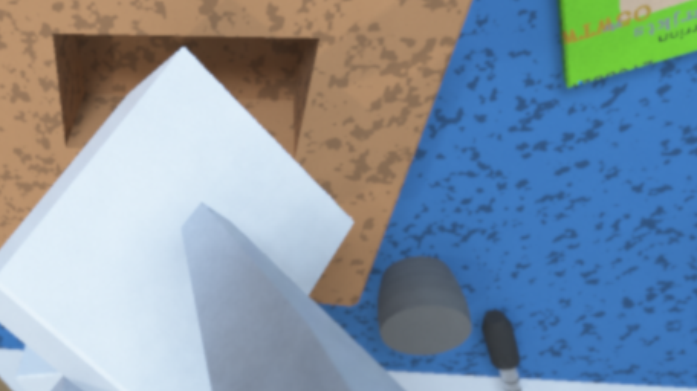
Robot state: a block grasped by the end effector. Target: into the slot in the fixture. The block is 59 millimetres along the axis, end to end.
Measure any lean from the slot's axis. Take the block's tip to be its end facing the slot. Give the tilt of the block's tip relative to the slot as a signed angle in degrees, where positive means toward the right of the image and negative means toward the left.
+25°
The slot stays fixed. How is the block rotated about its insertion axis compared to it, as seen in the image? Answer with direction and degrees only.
clockwise 38 degrees
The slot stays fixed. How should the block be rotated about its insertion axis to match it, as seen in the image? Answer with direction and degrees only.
counterclockwise 38 degrees
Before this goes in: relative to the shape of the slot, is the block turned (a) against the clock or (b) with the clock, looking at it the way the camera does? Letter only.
b
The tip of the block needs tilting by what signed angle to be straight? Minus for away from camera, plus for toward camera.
-16°
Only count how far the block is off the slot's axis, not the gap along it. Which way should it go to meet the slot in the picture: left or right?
Left
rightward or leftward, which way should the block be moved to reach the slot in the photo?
leftward
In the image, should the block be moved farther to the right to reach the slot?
No
